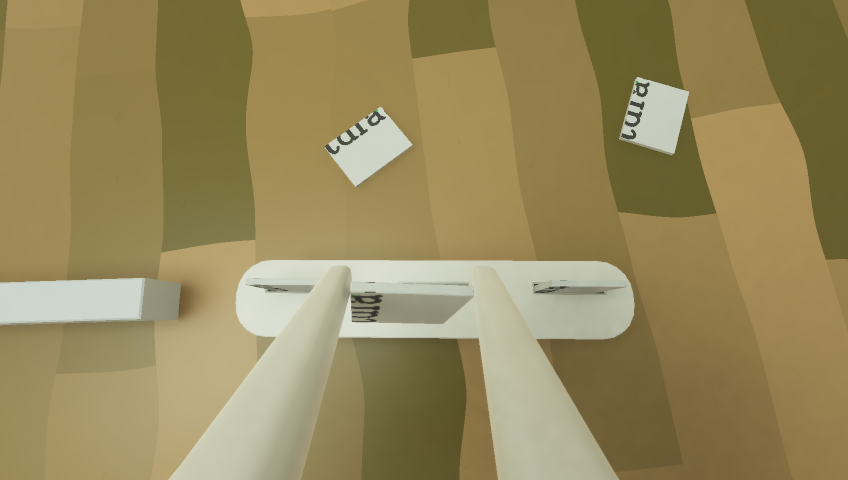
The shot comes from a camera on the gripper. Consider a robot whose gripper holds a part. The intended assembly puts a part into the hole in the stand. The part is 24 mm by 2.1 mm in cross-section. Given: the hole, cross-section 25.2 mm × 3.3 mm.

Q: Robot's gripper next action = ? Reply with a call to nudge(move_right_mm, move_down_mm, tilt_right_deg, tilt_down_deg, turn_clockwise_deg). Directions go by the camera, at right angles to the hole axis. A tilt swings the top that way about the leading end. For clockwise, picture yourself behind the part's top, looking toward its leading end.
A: nudge(10.1, -11.7, -10, 10, 0)
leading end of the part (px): (398,319)
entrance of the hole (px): (434,287)
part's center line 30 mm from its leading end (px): (412,291)
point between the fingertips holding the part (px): (411,276)
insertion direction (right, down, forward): [0.02, 0.20, 0.98]
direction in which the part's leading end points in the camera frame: [-0.15, 0.36, 0.92]
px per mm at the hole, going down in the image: 2.8

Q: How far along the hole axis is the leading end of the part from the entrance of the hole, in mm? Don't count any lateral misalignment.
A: Hard to tell when looking along the axis: probably 34 to 49 mm. A look from the side would help.
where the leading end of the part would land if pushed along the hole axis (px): (406,320)
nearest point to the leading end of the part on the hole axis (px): (436,275)
